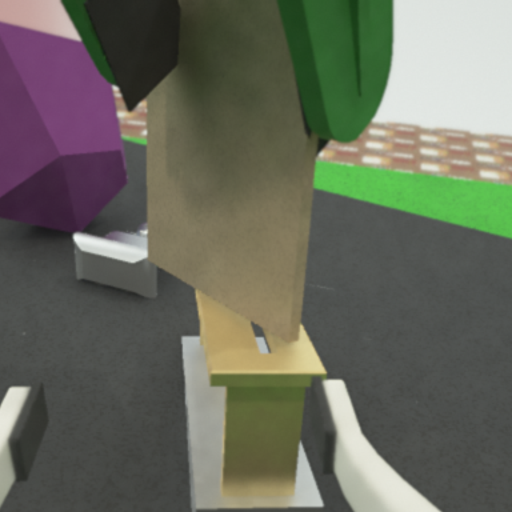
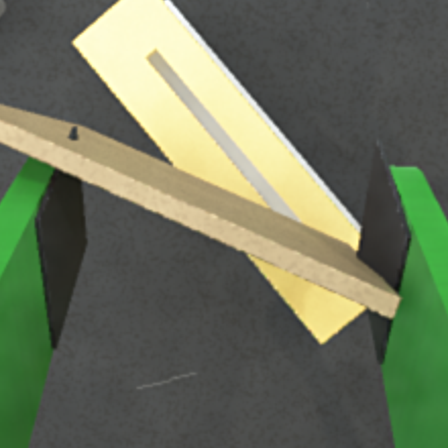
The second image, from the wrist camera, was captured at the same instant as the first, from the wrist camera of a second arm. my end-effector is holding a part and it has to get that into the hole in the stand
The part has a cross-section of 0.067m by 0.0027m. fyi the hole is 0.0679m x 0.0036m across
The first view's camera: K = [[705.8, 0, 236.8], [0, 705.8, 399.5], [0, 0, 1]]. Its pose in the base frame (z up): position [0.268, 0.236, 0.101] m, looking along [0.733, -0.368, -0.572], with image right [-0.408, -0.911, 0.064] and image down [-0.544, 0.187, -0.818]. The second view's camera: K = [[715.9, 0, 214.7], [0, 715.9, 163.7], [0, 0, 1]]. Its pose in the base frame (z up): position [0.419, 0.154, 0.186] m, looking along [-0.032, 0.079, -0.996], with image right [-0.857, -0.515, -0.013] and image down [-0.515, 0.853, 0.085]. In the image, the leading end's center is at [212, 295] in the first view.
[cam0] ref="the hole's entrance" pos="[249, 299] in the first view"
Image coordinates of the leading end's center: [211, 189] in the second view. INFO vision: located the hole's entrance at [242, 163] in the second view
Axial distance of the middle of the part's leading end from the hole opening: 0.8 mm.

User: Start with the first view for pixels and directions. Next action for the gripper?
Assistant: Twist the part 26° clockwise, as seen from its tail end. Move the part 9.2 mm right and 1.0 mm away from the camera. Then push it straight in.
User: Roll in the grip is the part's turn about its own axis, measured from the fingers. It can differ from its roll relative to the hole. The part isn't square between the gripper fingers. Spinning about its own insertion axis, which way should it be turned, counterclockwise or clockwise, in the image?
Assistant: counterclockwise
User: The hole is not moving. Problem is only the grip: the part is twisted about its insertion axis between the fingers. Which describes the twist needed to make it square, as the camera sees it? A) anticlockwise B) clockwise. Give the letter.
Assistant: A
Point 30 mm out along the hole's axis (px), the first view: [257, 173]
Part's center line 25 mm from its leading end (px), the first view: [216, 190]
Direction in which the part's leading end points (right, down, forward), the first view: [-0.05, 0.89, 0.45]
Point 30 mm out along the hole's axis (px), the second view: [232, 159]
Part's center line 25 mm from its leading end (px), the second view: [197, 190]
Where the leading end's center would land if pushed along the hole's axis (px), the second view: [212, 189]
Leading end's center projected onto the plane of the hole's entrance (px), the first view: [212, 298]
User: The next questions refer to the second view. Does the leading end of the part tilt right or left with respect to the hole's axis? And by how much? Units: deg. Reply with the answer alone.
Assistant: 0°
